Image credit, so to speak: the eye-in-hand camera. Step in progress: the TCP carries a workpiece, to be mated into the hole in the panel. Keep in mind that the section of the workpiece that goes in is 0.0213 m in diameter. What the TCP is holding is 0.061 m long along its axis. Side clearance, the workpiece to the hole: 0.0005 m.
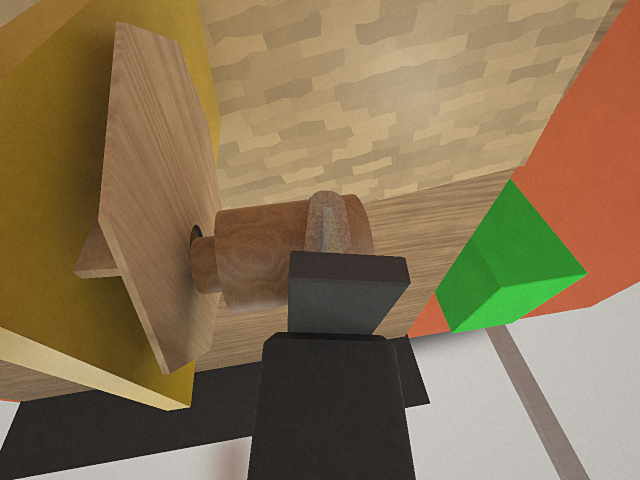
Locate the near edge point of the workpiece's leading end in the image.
[190, 267]
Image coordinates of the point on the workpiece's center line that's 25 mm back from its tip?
[267, 256]
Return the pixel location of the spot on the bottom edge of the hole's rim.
[199, 280]
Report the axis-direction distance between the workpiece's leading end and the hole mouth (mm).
2.2
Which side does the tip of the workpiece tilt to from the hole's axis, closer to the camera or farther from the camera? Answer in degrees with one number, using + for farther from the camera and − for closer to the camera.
+1
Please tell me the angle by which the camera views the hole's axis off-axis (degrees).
76
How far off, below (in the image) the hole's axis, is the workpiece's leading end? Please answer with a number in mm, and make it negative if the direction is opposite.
+5.4
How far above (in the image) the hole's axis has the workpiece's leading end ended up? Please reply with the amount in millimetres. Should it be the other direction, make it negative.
-5.4
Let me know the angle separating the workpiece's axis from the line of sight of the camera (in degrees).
74
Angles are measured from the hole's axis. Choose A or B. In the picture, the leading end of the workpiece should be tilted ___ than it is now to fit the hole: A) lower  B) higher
B
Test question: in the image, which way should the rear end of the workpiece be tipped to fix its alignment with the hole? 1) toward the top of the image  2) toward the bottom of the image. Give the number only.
2
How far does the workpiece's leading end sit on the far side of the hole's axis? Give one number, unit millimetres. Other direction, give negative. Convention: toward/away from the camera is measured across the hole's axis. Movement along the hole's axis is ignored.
-8.1
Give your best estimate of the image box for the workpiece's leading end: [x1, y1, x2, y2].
[189, 239, 207, 293]
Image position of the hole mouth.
[198, 252]
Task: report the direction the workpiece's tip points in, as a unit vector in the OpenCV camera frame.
[-0.98, 0.15, -0.15]
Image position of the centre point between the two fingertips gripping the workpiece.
[320, 235]
